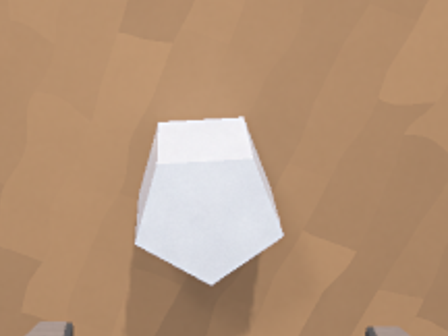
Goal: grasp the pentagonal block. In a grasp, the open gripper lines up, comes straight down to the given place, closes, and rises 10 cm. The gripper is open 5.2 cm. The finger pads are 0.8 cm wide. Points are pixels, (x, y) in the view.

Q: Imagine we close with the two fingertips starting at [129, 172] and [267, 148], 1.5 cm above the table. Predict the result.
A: It's held firmly, and lifts cleanly.
